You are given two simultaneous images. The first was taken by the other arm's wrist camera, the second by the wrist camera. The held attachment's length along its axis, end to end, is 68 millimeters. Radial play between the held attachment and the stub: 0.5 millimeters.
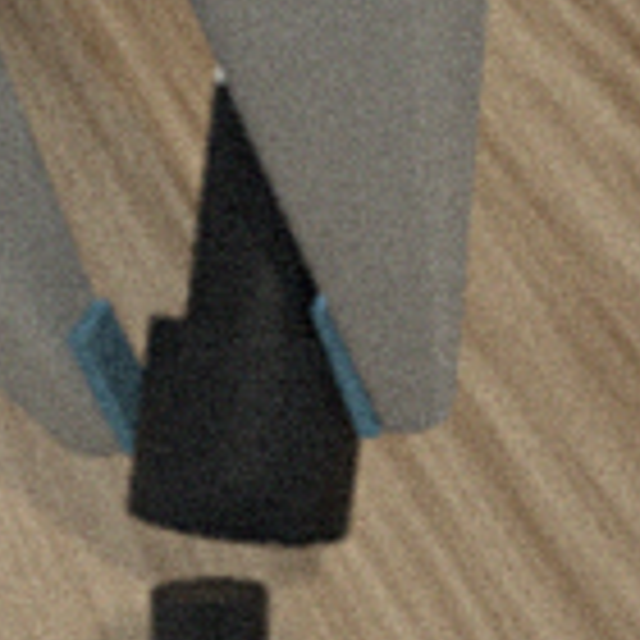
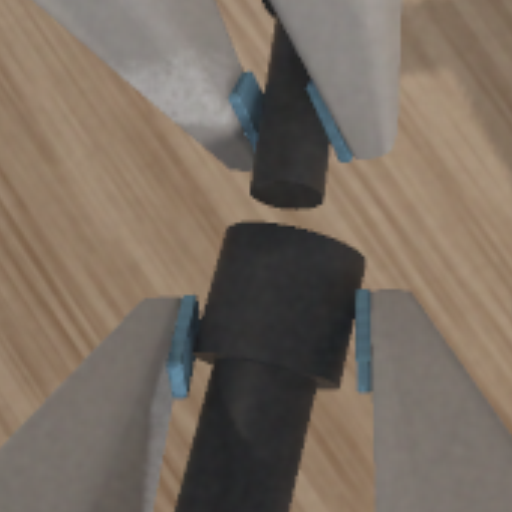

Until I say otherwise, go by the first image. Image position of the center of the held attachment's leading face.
[237, 522]
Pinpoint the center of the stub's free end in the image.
[209, 589]
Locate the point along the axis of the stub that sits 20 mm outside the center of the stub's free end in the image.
[206, 380]
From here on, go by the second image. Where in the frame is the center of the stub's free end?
[286, 195]
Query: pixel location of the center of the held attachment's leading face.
[296, 246]
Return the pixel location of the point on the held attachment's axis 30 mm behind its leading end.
[248, 442]
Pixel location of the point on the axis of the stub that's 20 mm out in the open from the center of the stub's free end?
[269, 326]
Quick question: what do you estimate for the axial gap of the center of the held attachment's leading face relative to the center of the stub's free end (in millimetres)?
4.9 mm
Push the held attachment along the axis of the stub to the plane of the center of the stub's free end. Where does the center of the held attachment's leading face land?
[299, 217]
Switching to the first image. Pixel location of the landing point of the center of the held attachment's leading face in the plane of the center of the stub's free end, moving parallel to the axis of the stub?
[238, 570]
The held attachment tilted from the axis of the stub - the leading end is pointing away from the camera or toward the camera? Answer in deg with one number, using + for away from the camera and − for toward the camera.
-0.1
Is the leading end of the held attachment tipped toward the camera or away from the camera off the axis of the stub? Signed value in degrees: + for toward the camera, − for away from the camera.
+0.1
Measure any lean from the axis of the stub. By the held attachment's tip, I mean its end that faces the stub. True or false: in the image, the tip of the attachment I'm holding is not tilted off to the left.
False
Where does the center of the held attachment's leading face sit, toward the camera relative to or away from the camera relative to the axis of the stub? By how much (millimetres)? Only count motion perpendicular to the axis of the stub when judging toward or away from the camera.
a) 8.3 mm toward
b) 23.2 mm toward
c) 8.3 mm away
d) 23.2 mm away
c
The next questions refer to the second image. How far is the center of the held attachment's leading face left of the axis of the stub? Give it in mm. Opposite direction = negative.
-2.4
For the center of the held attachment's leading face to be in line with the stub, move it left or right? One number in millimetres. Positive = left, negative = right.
+2.4
